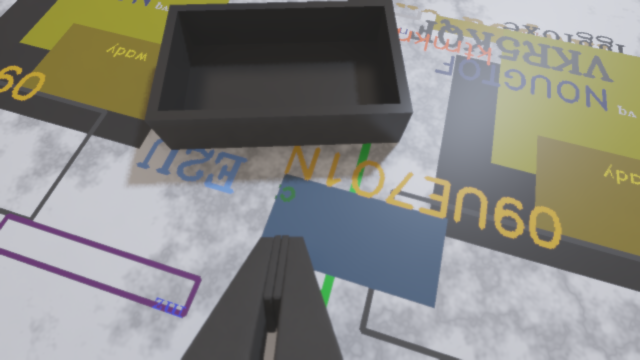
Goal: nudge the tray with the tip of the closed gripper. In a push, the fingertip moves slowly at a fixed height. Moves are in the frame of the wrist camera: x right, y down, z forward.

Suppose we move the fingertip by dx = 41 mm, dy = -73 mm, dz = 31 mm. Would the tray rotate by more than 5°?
Yes

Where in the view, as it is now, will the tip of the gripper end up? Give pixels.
(386, 63)

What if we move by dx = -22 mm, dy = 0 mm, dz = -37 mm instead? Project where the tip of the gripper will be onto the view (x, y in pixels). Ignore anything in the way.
(158, 291)
